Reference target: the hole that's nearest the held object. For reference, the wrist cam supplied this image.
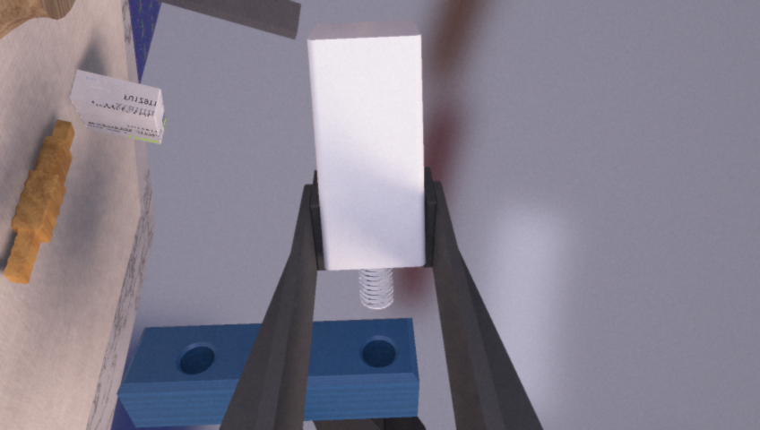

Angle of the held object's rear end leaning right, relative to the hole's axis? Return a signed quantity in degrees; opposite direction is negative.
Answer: -1
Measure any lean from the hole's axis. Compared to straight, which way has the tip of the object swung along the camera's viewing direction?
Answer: Toward the camera
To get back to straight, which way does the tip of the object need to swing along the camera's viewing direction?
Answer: Away from the camera
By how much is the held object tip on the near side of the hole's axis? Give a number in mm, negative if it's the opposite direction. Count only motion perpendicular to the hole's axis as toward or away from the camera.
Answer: -0.2
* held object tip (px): (377, 299)
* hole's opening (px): (378, 351)
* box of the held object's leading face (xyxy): [361, 289, 393, 309]
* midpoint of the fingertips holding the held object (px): (373, 200)
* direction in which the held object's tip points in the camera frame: [0.04, 0.87, 0.48]
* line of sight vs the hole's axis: 38 degrees
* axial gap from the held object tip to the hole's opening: 23.9 mm
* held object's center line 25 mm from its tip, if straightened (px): (375, 233)
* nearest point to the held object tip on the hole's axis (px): (377, 299)
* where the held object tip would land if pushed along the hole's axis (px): (378, 350)
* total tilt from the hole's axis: 9 degrees
